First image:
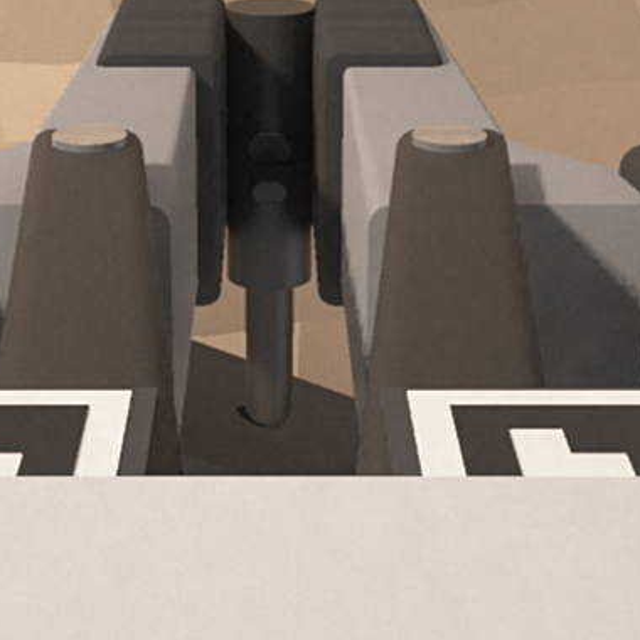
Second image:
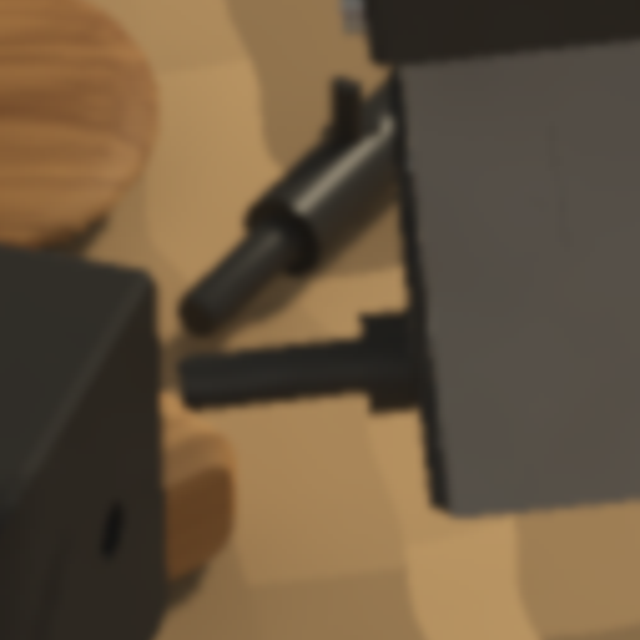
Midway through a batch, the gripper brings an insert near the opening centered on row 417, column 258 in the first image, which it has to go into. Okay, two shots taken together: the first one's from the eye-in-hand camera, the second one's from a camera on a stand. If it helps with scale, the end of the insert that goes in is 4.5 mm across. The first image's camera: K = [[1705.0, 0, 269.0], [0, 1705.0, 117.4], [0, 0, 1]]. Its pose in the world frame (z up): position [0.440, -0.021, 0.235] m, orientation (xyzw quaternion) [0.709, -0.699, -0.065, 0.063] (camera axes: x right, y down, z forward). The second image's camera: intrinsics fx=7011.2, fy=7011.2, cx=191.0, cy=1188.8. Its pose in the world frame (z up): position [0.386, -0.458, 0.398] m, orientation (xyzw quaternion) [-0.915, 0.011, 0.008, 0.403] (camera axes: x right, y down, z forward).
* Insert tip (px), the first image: [269, 415]
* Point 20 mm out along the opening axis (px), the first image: [327, 242]
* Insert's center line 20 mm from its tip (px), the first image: [269, 215]
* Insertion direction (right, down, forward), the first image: [-0.35, 0.92, 0.17]
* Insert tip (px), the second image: [179, 384]
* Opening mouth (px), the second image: [112, 532]
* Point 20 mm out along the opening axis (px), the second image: [355, 578]
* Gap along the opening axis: 6 mm
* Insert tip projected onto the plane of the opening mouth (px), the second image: [110, 371]
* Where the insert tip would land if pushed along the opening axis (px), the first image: [248, 468]
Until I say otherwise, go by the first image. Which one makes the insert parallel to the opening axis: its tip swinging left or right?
Left
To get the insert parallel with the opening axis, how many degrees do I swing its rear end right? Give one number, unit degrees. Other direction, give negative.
20
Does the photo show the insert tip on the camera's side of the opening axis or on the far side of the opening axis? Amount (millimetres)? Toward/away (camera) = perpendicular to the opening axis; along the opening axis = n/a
15 mm to the camera's side
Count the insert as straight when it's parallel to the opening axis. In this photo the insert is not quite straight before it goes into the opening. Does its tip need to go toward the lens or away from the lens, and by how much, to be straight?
Toward the lens, 8°
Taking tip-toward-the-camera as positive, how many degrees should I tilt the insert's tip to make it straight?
8 degrees
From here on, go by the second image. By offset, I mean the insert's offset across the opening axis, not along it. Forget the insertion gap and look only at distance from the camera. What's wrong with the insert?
Too close to the camera.
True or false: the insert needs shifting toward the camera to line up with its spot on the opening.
False
